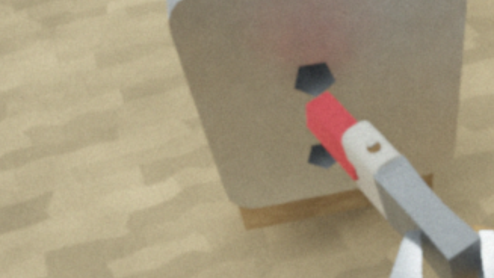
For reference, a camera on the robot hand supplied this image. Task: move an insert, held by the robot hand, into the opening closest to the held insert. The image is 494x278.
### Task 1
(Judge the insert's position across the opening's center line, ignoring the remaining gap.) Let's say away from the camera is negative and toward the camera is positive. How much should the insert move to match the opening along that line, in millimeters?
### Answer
+2.7 mm
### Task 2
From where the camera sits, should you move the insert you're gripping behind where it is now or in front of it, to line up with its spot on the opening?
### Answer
In front
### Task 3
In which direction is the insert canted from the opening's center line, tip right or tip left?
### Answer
Left
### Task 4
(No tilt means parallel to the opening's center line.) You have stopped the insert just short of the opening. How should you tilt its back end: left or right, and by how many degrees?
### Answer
Left, 20°
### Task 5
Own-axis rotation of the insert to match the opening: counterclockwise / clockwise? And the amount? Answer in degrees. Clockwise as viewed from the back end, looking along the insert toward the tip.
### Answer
Clockwise, 11°
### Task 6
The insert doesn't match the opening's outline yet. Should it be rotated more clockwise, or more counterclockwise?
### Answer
It should be rotated more clockwise.
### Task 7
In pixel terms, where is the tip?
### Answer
(321, 109)
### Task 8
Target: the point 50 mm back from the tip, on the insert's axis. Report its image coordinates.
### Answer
(435, 235)
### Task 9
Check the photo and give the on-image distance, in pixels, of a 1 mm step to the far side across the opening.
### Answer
3.1
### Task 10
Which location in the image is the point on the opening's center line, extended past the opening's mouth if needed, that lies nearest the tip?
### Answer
(320, 101)
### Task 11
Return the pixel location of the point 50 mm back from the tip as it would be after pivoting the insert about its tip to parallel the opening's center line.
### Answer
(363, 261)
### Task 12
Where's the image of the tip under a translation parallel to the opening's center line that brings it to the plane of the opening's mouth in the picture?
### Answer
(315, 87)
